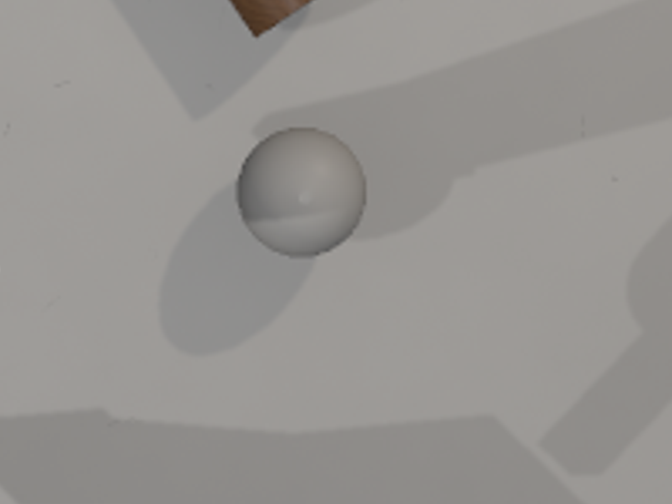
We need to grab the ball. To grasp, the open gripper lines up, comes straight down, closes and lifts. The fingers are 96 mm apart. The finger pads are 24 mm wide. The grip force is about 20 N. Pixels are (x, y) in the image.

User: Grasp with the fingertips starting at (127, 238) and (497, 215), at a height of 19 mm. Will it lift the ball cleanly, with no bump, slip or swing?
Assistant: Yes
